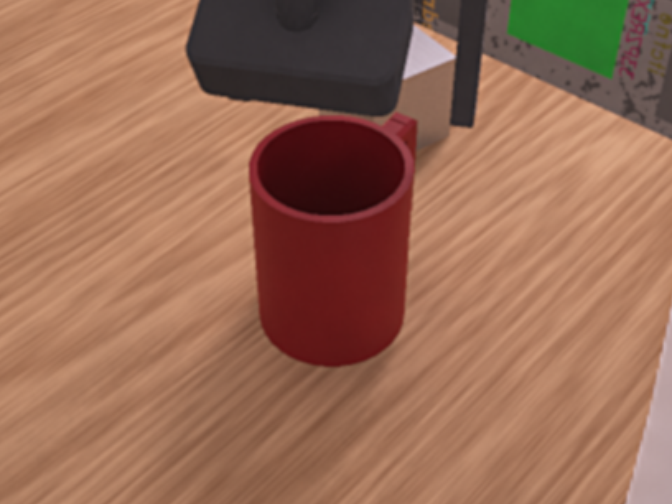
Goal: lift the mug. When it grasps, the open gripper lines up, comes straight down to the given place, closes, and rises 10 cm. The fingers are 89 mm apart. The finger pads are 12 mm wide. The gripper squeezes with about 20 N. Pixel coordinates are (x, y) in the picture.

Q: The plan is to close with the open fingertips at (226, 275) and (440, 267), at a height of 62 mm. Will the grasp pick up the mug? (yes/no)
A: no
